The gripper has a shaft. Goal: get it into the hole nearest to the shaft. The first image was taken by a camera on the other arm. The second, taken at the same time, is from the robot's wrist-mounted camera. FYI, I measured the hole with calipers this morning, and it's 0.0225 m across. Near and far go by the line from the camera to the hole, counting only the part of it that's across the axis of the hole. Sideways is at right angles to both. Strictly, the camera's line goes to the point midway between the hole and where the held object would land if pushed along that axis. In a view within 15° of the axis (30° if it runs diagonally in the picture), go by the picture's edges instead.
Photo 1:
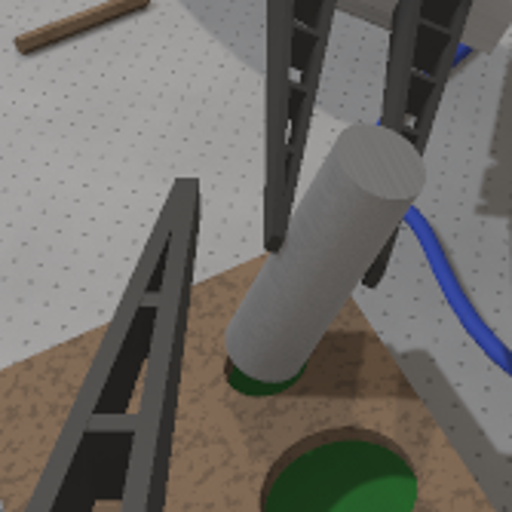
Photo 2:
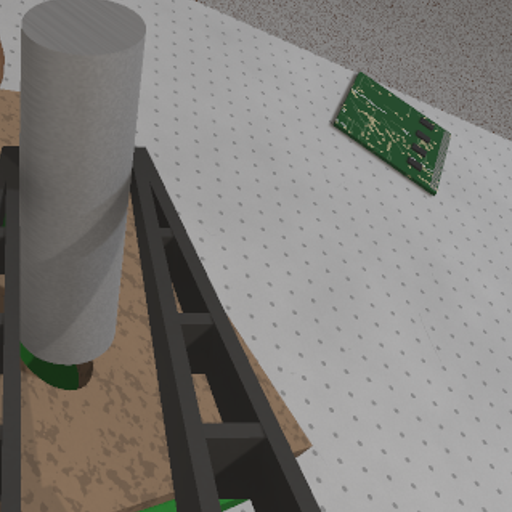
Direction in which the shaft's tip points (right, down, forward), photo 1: [-0.40, 0.63, 0.66]
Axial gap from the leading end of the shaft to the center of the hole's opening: 7.0 mm
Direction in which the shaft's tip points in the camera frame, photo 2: [-0.04, 0.82, 0.57]
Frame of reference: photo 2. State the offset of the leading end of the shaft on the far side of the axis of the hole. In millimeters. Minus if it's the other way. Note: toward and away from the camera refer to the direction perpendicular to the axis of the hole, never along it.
-0.6
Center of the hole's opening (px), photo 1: [265, 363]
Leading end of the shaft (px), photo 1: [265, 345]
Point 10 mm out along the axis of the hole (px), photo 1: [258, 338]
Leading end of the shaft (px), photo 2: [65, 326]
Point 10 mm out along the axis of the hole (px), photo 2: [78, 321]
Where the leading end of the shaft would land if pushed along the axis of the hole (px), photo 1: [270, 363]
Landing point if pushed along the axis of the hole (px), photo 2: [48, 344]
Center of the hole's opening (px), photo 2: [52, 346]
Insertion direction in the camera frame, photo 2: [-0.56, 0.67, 0.48]
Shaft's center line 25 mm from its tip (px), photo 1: [299, 290]
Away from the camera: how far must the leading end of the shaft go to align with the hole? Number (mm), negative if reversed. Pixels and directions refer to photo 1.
0.5
